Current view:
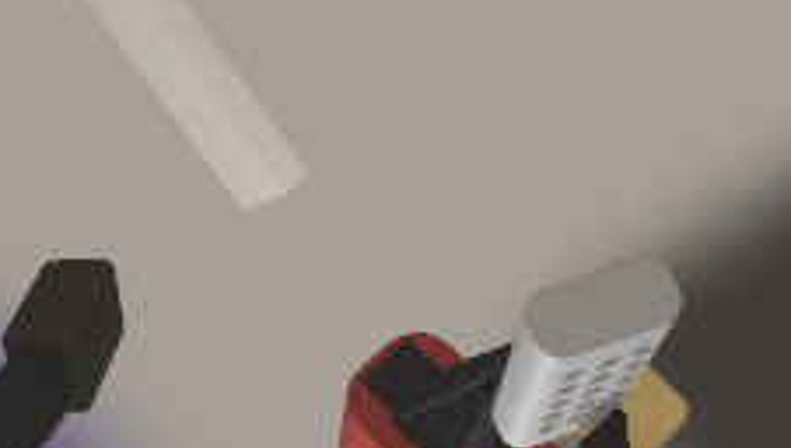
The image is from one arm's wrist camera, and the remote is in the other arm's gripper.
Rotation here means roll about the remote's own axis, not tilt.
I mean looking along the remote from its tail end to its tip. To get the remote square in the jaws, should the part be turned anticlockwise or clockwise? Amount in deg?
clockwise, 24.4 degrees
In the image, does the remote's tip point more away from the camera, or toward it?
toward
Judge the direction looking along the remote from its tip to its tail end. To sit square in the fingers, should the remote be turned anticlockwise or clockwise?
anticlockwise
